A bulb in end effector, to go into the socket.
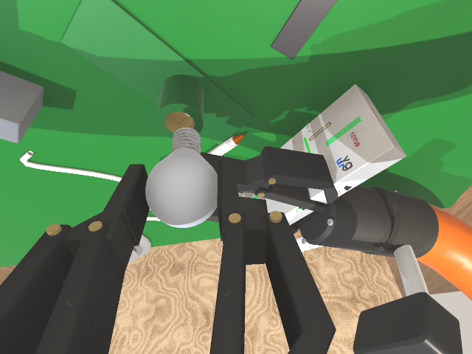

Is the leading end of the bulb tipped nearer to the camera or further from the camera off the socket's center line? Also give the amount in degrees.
1 deg nearer
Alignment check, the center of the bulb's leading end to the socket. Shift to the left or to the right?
left
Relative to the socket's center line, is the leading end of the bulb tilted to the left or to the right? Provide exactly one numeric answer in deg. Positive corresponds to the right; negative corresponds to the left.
0
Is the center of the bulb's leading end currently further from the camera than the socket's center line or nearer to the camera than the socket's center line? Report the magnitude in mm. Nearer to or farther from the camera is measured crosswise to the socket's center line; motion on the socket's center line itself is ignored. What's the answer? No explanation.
1.2 mm further
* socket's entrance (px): (179, 123)
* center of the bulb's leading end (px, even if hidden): (187, 137)
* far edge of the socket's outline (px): (179, 134)
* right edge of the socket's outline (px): (194, 125)
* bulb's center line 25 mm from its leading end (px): (185, 169)
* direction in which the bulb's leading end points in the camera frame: [-0.08, -0.79, 0.61]
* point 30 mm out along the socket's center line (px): (176, 159)
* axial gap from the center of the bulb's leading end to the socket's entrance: 10.3 mm
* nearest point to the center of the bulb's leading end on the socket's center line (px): (178, 134)
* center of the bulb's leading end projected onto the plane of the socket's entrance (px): (187, 125)
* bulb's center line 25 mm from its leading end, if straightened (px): (185, 168)
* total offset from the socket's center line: 5.0 mm
